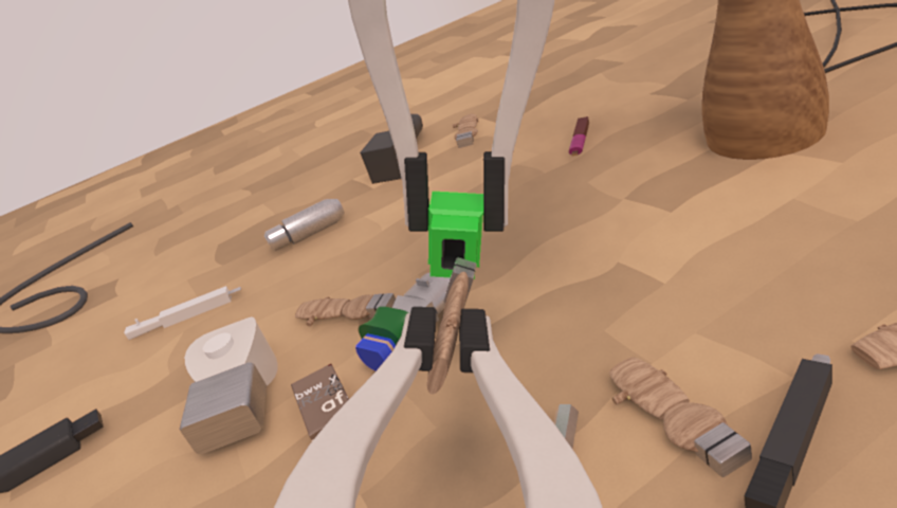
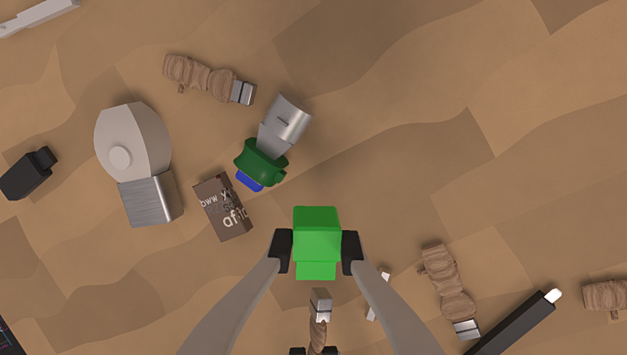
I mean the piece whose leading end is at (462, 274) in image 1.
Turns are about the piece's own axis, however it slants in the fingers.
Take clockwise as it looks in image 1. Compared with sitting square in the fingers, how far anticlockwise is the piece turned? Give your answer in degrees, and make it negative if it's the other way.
-13
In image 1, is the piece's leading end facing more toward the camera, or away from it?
away
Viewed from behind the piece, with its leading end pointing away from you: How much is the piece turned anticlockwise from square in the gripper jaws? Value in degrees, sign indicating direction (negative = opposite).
-13
